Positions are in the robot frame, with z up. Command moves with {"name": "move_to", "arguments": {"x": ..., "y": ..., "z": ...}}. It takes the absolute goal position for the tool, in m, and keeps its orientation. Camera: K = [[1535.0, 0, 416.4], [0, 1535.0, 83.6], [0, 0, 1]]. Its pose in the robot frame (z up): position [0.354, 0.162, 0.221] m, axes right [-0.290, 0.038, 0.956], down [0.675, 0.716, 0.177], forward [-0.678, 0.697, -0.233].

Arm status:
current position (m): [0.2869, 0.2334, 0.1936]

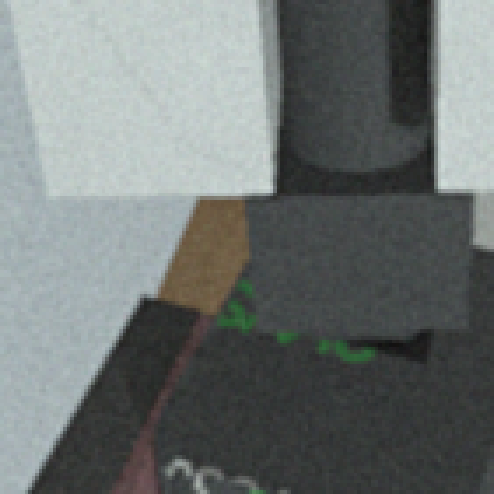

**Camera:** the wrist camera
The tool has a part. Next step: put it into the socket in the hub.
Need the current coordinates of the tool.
[0.2869, 0.2334, 0.1936]

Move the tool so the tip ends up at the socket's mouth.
{"name": "move_to", "arguments": {"x": 0.2832, "y": 0.2390, "z": 0.1935}}
